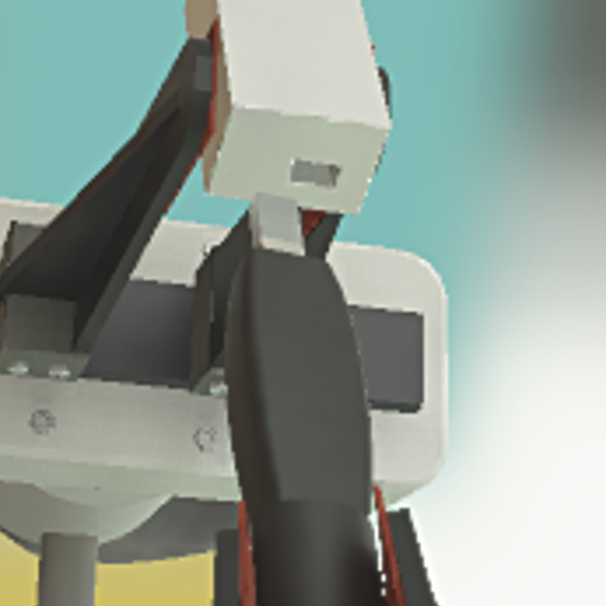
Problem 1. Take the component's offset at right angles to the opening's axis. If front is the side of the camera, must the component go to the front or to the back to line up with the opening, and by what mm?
To the back, 3 mm.
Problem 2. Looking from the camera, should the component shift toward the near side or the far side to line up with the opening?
Far side
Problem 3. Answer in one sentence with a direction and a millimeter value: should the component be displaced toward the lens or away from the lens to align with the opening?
It should be displaced 3 mm away from the lens.
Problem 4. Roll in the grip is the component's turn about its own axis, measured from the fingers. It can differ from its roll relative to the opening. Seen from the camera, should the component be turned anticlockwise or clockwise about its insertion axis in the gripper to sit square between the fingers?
Anticlockwise
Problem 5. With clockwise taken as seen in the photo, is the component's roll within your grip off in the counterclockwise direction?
No
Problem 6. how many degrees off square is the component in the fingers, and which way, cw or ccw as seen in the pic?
24° cw
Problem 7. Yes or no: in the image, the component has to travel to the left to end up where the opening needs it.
No
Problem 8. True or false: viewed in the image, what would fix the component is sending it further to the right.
True
